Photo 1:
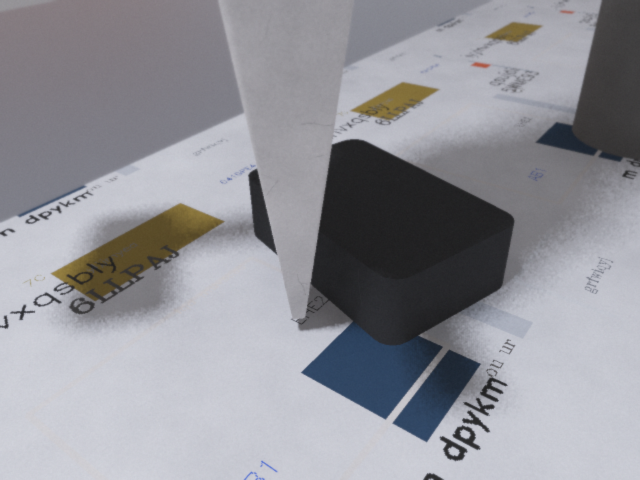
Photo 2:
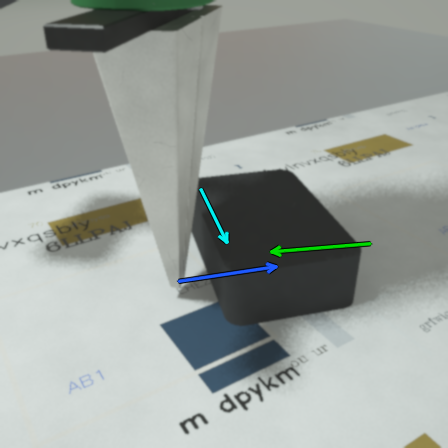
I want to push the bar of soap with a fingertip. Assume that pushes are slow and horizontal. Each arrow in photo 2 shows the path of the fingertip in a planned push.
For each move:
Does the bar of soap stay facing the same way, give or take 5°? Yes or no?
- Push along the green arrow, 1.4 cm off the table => No
